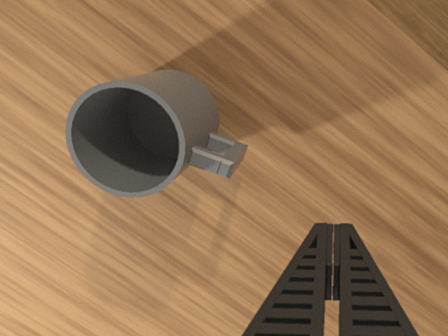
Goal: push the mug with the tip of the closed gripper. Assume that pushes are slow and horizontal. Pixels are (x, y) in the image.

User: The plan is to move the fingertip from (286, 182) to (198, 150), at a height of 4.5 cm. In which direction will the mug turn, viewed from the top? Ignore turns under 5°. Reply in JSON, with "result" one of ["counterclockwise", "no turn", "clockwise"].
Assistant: {"result": "no turn"}
